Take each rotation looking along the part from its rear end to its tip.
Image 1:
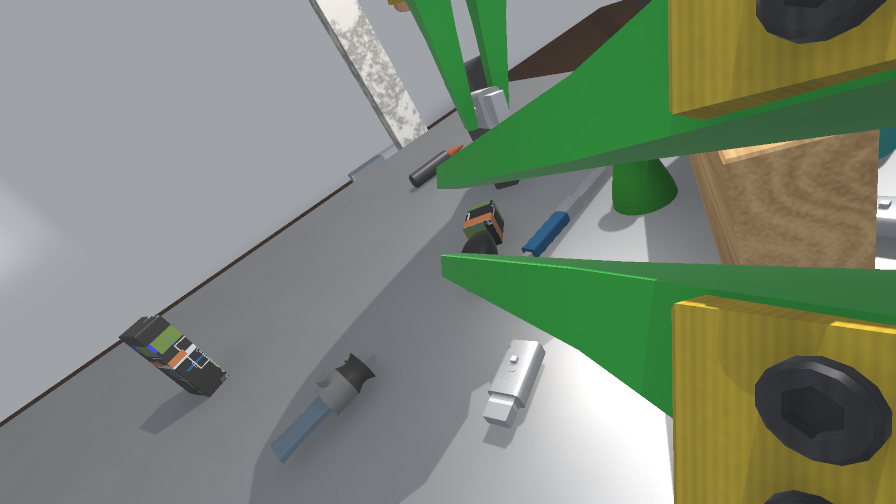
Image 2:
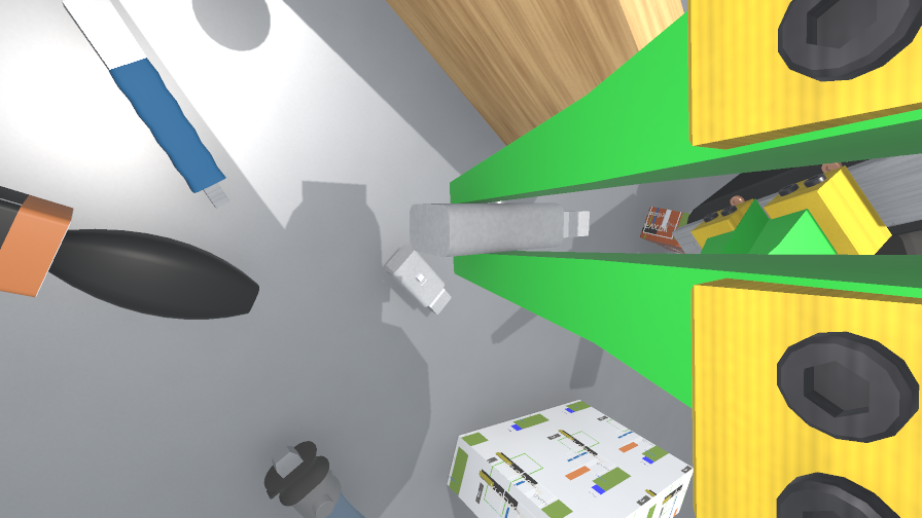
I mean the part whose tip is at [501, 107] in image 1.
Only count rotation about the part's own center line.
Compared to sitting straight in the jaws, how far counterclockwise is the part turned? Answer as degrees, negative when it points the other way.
-5
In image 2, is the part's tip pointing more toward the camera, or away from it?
away
